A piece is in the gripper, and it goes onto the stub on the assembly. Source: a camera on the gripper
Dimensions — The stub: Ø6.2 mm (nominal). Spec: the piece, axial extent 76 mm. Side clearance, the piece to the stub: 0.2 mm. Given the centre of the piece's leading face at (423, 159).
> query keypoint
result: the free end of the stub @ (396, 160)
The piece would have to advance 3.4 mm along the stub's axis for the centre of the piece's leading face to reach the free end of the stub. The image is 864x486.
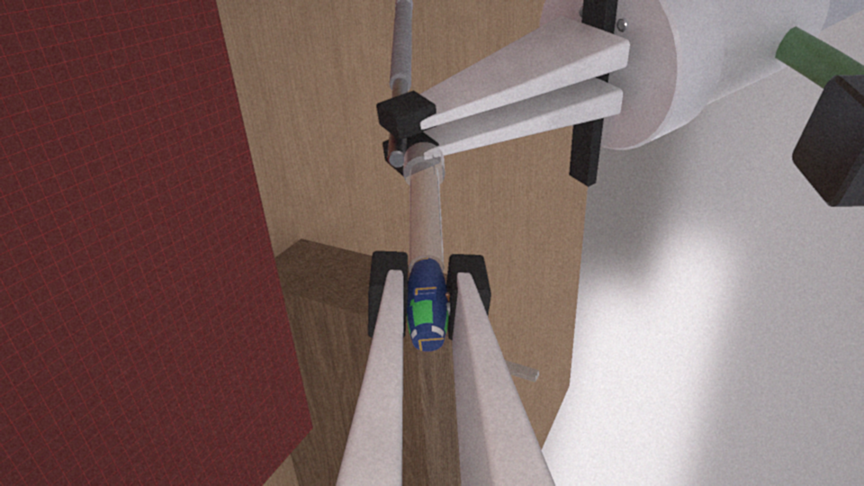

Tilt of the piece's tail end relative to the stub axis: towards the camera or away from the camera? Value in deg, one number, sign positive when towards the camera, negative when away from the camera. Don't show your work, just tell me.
0

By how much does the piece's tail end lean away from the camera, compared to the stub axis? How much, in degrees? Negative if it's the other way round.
0

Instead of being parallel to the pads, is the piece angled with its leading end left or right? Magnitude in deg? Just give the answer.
0 degrees

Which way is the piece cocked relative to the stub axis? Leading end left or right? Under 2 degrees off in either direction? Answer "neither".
neither

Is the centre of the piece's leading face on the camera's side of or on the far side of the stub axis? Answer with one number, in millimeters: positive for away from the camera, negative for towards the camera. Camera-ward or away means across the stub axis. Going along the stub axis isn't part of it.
-2.5

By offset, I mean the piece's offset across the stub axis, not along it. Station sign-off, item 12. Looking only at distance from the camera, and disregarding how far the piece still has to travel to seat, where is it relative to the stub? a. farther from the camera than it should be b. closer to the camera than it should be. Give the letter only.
b
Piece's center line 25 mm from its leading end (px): (425, 205)
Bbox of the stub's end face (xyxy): [389, 153, 404, 166]
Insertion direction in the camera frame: [-0.02, -0.64, 0.76]
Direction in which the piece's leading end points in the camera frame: [-0.02, -0.64, 0.76]
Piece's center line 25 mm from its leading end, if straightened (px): (425, 205)
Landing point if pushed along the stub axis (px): (423, 153)
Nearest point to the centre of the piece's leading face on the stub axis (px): (396, 165)
